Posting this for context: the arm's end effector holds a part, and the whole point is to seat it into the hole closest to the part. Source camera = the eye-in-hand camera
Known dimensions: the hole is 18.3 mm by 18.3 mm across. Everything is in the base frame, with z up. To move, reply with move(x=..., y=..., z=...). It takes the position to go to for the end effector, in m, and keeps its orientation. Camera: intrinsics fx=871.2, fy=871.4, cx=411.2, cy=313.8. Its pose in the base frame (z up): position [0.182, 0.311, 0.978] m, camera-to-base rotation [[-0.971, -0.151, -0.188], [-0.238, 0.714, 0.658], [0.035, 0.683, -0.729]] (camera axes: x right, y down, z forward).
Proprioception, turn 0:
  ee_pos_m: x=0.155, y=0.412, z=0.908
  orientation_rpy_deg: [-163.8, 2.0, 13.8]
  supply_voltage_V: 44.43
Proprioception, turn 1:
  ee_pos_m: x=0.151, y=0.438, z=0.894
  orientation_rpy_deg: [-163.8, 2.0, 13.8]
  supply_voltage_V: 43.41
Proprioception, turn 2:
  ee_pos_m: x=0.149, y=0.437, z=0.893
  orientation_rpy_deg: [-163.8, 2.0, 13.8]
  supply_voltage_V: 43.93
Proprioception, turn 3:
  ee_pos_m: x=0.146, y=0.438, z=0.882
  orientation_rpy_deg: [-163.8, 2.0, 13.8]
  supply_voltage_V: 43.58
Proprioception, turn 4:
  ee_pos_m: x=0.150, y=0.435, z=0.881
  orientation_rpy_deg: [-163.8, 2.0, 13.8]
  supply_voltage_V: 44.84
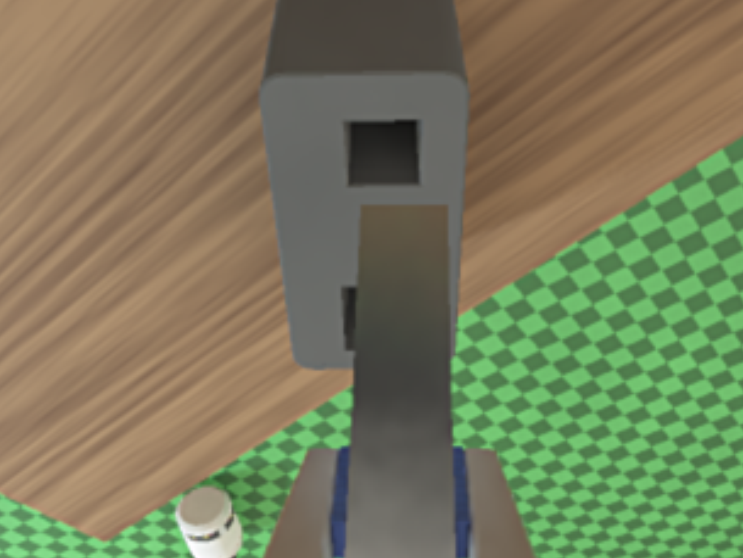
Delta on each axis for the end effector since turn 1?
x=-0.001, y=-0.003, z=-0.013

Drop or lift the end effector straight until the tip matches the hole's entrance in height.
move(x=0.150, y=0.435, z=0.845)

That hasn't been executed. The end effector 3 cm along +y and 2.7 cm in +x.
move(x=0.177, y=0.465, z=0.881)
